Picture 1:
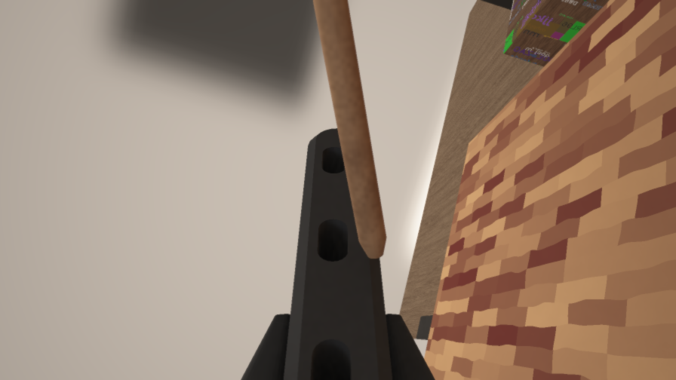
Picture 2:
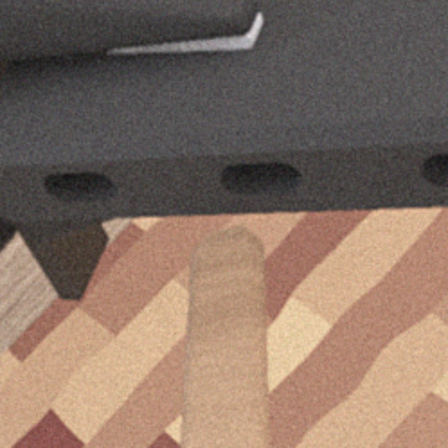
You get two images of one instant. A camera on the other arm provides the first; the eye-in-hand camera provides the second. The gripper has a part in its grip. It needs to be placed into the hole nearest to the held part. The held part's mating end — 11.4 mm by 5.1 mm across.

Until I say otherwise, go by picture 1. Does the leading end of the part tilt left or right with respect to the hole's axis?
Right
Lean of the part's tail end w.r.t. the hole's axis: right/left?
Left
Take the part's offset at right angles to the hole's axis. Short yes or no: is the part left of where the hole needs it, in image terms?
No
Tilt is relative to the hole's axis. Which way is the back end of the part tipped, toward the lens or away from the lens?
Away from the lens
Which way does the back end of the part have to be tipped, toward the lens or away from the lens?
Toward the lens
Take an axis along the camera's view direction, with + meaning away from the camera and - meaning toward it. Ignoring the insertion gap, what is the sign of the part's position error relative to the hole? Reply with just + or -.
-
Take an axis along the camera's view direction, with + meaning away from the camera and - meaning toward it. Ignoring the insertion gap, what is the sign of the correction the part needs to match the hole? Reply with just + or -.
+
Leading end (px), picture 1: [374, 249]
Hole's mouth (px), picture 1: [332, 239]
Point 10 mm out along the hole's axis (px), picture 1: [332, 202]
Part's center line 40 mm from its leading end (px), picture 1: [336, 31]
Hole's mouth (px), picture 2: [260, 179]
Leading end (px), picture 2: [227, 236]
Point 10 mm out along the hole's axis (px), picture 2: [246, 229]
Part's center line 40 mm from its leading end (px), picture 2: [225, 419]
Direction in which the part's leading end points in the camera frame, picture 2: [0.00, -0.69, 0.72]
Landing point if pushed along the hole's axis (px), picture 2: [232, 218]
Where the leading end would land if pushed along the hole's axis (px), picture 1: [373, 262]
